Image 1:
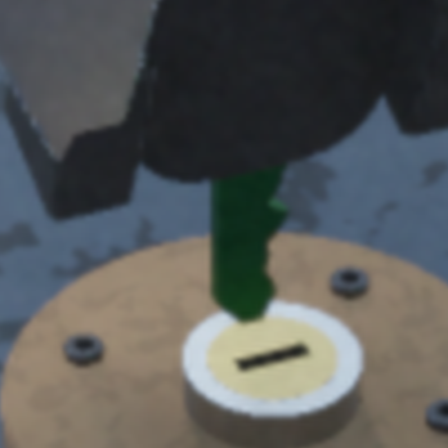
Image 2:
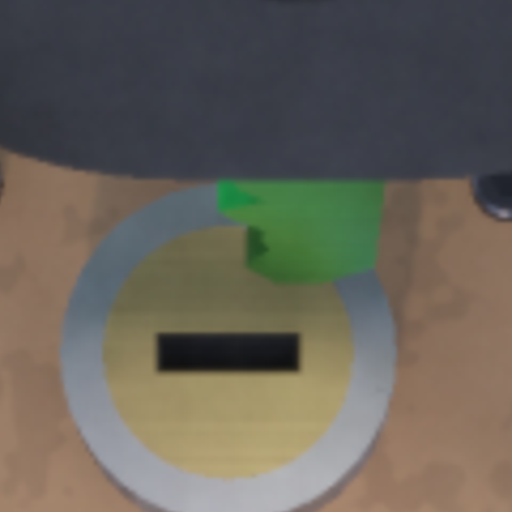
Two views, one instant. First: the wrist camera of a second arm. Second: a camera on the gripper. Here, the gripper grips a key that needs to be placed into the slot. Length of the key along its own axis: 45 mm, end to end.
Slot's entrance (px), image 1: (272, 357)
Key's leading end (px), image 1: (248, 317)
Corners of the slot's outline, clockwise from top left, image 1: (232, 360), (303, 342), (312, 354), (240, 373)
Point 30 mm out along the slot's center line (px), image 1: (280, 104)
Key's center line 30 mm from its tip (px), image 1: (255, 52)
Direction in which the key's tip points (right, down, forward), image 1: [0.01, 0.69, 0.72]
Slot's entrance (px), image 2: (228, 352)
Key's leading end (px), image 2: (298, 265)
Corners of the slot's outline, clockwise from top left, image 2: (155, 332), (301, 332), (301, 373), (155, 373)
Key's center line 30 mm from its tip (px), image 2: (298, 43)
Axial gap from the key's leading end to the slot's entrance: 8 mm
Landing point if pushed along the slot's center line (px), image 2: (298, 306)
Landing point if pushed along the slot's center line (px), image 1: (247, 381)
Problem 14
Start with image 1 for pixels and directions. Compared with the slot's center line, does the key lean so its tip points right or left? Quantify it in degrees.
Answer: 0°
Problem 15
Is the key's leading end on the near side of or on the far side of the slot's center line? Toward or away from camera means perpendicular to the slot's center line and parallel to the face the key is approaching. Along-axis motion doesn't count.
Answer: Near side
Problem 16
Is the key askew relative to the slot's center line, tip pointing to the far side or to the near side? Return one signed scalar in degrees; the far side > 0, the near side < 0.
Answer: 0
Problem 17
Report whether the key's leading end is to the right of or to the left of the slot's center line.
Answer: Left
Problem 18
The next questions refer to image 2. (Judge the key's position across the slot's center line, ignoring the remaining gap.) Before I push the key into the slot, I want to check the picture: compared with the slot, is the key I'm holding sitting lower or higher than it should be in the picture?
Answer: higher
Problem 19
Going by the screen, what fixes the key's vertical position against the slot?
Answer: Bring it lower
